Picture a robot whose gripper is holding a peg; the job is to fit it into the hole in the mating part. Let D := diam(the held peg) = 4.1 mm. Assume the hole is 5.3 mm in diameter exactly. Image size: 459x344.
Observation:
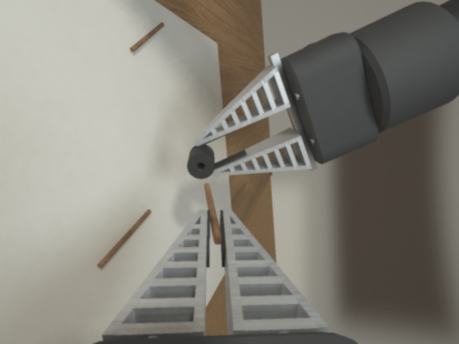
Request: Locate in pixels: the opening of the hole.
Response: (200, 166)
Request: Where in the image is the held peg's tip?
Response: (206, 185)
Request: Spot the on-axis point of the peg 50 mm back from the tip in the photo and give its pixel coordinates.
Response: (214, 223)
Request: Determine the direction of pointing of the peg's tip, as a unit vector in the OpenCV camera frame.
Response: [-0.16, -0.34, 0.93]
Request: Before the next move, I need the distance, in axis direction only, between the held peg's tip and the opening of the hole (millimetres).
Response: 10.8 mm
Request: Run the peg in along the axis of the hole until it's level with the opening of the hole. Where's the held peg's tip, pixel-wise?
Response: (207, 179)
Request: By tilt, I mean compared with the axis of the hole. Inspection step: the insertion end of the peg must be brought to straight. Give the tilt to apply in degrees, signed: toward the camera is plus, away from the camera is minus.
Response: 3°
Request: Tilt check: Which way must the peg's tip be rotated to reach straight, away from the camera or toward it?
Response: The tip must be rotated 3° toward the camera.
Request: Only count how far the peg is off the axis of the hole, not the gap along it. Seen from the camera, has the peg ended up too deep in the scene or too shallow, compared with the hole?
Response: Too deep
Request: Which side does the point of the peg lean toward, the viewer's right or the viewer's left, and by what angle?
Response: The viewer's left, 5°
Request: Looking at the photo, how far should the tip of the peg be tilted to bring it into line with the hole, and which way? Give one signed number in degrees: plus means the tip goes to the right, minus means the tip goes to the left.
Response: 5°
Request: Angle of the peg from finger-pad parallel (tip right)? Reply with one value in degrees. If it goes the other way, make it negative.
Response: -5
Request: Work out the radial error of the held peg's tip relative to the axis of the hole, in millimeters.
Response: 10.8 mm
